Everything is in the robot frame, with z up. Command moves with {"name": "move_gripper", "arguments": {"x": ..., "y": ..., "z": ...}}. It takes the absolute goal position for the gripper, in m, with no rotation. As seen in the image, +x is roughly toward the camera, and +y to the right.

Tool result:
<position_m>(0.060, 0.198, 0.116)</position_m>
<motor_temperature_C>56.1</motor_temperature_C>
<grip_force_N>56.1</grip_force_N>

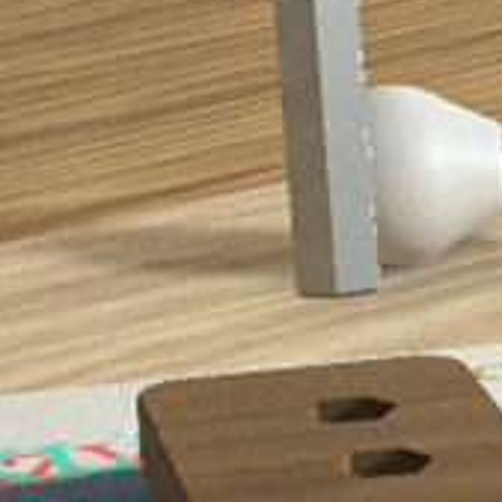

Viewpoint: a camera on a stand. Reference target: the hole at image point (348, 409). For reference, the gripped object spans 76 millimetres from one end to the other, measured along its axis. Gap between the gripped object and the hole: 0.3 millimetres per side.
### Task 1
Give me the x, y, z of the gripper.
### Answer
(0.060, 0.198, 0.116)
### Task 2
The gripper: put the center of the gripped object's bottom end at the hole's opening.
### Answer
{"name": "move_gripper", "arguments": {"x": 0.054, "y": 0.198, "z": 0.104}}
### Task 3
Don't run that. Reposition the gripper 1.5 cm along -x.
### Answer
{"name": "move_gripper", "arguments": {"x": 0.045, "y": 0.198, "z": 0.116}}
